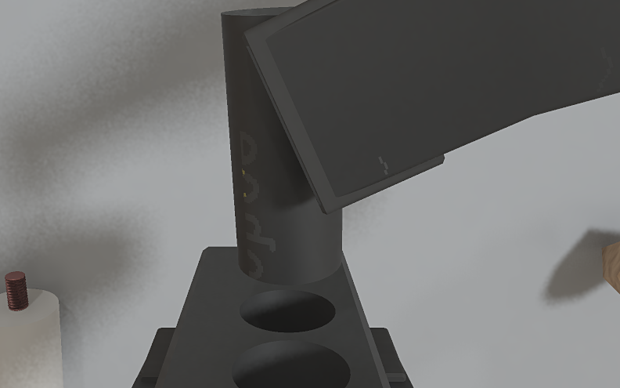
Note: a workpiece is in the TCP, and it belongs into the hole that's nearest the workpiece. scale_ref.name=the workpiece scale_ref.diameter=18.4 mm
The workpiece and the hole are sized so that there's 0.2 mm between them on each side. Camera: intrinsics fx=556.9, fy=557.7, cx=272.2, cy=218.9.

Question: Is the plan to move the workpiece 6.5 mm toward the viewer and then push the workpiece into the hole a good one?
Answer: No. That move goes the wrong way. Swing the workpiece's rear end 7 deg away from the viewer, pivoting on its leading end. Move the workpiece 6.5 mm away from the viewer. Then slide it straight in.

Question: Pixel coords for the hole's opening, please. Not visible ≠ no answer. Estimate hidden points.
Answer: (287, 309)

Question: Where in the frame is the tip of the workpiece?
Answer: (289, 258)

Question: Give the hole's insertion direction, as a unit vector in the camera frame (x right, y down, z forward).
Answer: [0.00, 0.96, 0.29]

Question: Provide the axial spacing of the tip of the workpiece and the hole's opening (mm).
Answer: 13.1

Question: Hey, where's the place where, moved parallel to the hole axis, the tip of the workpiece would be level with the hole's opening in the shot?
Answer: (289, 325)

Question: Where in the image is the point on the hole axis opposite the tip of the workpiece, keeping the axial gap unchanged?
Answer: (287, 246)
